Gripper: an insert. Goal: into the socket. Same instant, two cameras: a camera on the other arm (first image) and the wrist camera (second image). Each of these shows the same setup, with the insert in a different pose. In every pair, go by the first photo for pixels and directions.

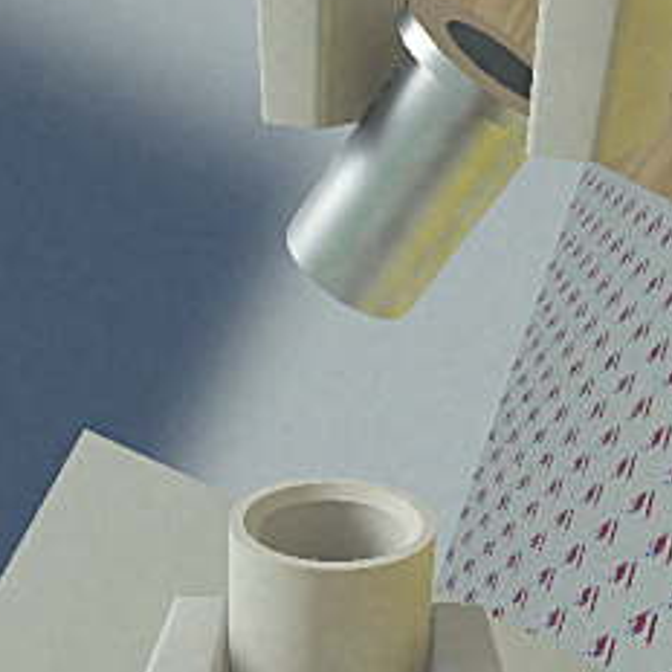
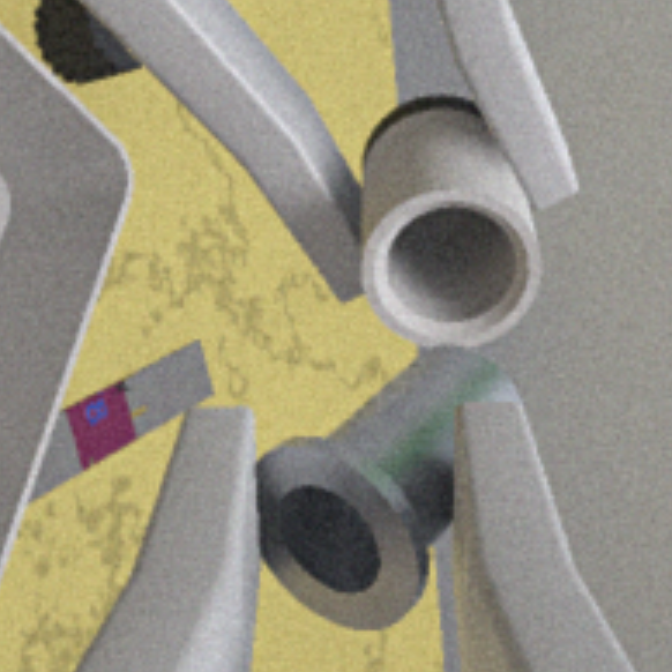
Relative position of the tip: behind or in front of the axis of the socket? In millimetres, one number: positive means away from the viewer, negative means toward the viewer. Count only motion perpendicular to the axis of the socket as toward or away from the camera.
1.8
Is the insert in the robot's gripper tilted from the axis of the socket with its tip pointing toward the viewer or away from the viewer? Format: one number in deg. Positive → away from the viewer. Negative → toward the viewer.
16.2
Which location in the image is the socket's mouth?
(333, 519)
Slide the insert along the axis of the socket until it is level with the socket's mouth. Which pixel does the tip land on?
(342, 513)
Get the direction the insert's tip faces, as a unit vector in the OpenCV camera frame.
[-0.56, 0.67, 0.49]
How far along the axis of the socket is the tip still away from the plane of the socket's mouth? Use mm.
28.5 mm

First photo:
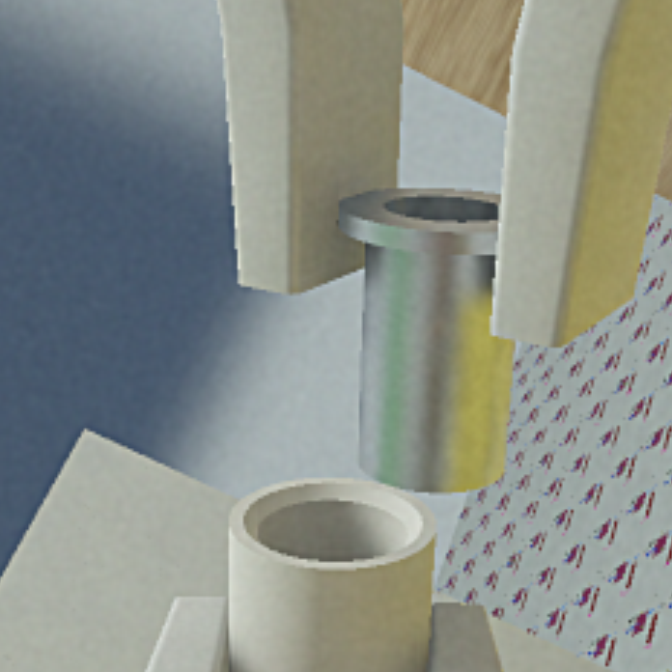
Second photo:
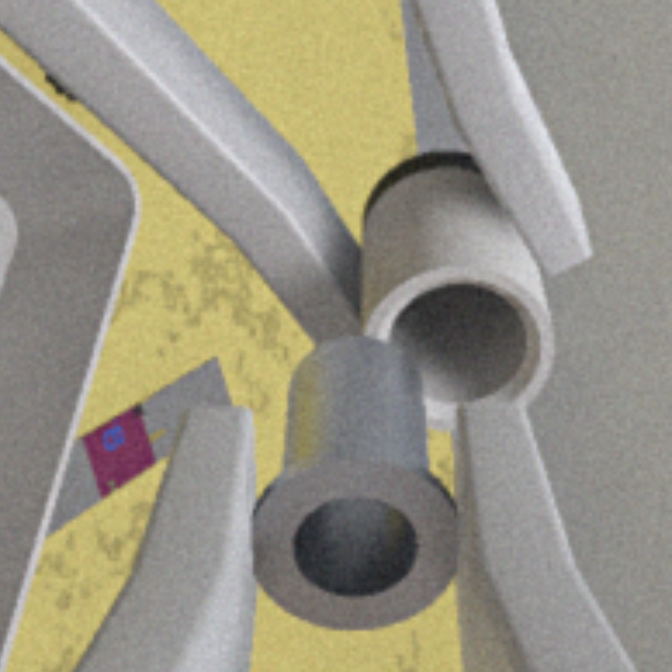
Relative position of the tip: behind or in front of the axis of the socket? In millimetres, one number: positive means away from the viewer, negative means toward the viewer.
-6.6
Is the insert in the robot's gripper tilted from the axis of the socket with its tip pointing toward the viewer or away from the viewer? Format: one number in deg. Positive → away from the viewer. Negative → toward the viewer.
0.0
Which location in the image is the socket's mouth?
(333, 519)
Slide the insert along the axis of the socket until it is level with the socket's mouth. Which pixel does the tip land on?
(426, 551)
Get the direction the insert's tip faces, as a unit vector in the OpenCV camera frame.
[-0.05, 0.93, 0.36]
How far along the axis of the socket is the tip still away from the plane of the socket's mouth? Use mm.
10.3 mm

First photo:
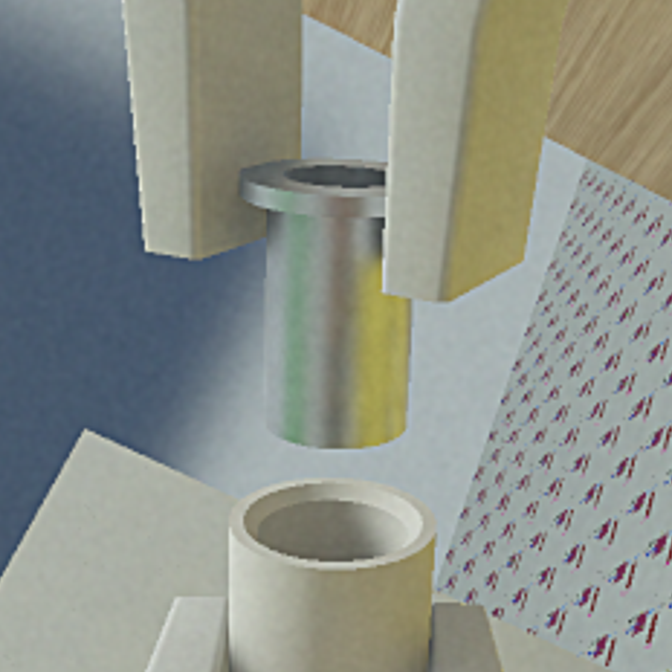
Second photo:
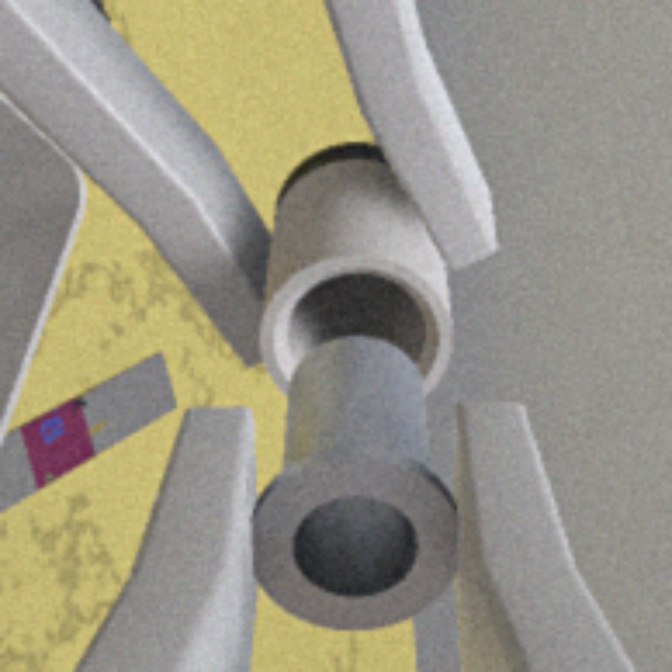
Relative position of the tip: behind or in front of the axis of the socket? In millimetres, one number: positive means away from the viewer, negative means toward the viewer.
0.0
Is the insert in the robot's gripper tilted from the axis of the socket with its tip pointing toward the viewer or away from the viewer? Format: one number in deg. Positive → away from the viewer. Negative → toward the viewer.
0.0
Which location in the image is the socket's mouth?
(333, 519)
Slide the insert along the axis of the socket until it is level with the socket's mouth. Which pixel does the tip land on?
(333, 519)
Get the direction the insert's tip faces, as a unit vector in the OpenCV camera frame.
[-0.05, 0.93, 0.36]
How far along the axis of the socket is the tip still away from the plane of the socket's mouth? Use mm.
11.8 mm
